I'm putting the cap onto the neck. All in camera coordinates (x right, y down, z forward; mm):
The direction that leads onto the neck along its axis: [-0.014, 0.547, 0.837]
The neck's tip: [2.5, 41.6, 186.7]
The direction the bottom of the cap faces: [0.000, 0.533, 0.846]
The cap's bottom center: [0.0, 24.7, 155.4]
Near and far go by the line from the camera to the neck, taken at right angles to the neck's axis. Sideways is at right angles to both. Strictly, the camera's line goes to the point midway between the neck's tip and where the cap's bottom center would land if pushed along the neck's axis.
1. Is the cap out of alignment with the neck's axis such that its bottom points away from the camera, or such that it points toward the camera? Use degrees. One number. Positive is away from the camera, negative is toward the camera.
1.0
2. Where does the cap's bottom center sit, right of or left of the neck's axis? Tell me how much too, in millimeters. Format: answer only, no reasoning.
2.8 mm left
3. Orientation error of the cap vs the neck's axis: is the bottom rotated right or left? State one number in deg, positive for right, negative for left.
0.7
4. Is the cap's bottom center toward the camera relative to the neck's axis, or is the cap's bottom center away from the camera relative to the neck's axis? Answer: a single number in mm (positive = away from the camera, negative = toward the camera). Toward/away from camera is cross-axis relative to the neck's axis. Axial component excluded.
-3.2
